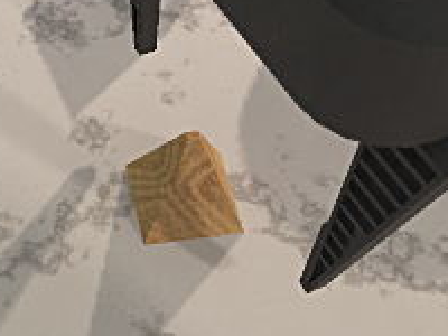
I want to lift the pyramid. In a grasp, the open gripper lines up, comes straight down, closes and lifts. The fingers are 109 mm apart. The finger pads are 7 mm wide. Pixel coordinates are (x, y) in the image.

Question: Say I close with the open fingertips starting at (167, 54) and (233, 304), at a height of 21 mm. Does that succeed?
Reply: Yes.
